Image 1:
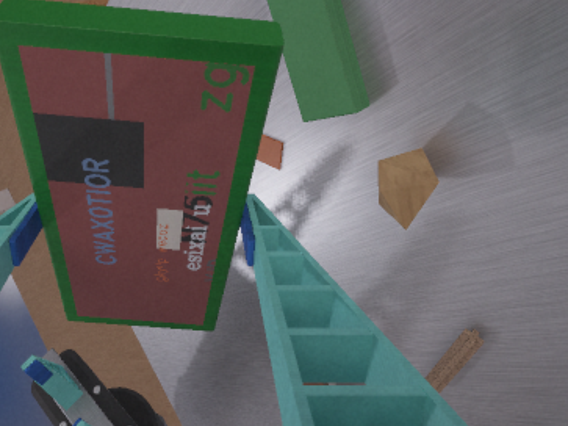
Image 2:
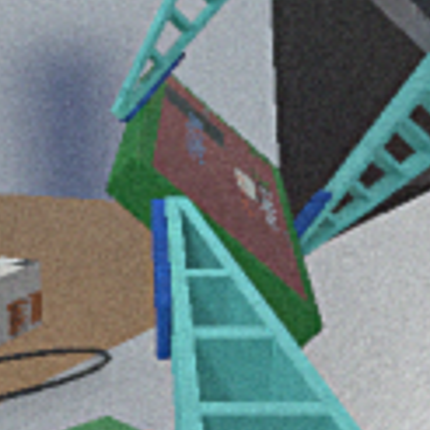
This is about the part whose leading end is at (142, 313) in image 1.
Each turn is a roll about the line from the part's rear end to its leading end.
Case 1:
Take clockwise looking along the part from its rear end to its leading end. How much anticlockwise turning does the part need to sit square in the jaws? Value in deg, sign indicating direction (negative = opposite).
+2
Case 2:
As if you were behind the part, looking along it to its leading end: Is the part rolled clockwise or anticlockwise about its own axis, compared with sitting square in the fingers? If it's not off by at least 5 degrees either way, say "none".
none
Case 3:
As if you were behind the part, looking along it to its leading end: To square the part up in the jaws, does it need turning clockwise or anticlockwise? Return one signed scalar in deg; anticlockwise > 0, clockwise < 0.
+2
